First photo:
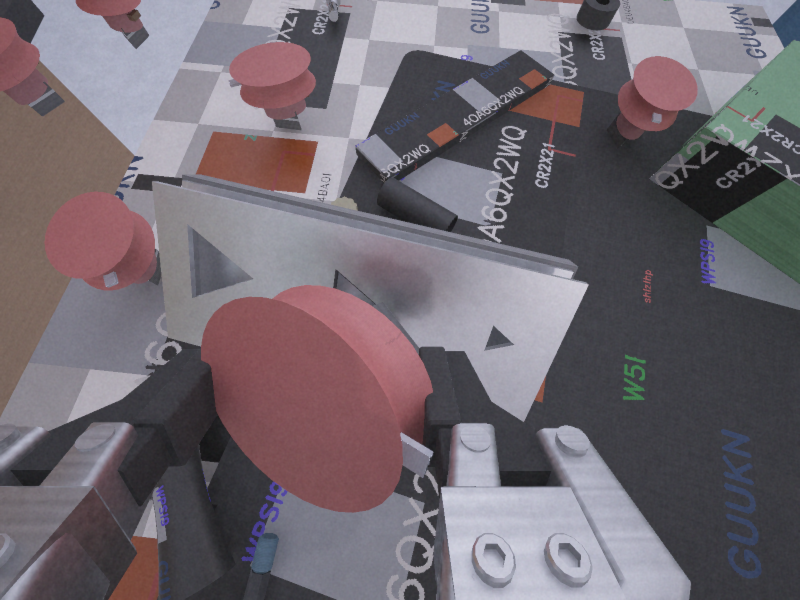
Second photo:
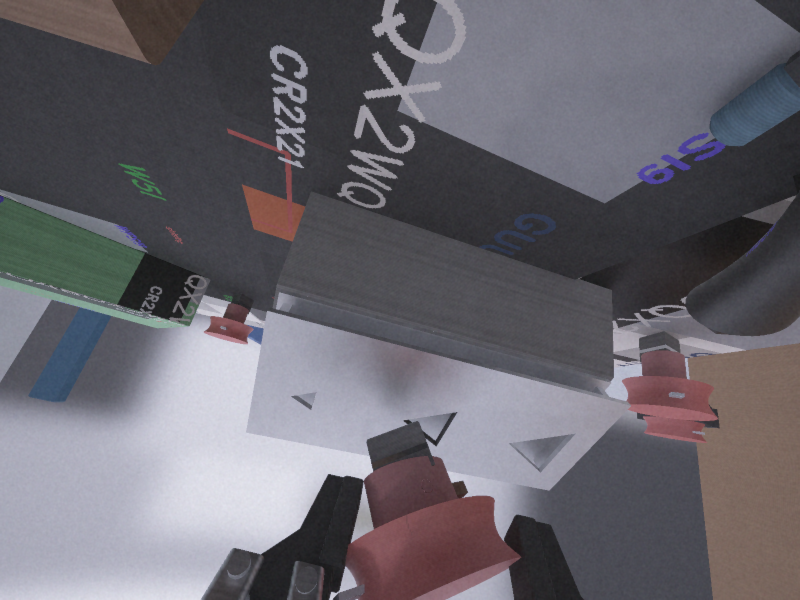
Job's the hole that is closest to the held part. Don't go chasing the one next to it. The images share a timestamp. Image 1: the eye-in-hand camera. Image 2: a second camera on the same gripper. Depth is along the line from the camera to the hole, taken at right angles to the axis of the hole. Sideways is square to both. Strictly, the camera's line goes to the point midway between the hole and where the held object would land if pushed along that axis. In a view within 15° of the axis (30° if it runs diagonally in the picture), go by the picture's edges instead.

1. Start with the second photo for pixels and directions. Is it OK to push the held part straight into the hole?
Not yet. Tilt the held part's tail end 15° left and 13° toward the camera, pivoting on its tip. Move the held part 14 mm right and 9 mm away from the camera. Then slide it straight in.
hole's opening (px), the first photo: (349, 303)
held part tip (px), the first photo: (391, 336)
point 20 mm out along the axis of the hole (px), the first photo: (327, 332)
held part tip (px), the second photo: (394, 436)
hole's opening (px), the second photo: (432, 426)
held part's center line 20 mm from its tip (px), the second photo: (413, 499)
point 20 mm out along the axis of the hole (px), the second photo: (439, 478)
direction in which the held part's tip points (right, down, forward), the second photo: [-0.30, -0.62, 0.72]
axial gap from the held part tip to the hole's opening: 10 mm
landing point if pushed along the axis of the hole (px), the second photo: (393, 413)
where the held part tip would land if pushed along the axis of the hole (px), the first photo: (396, 322)
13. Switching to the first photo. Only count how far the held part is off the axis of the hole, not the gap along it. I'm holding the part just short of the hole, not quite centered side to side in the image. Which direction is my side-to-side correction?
Leftward.
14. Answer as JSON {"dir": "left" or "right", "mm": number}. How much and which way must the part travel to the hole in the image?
{"dir": "left", "mm": 16}
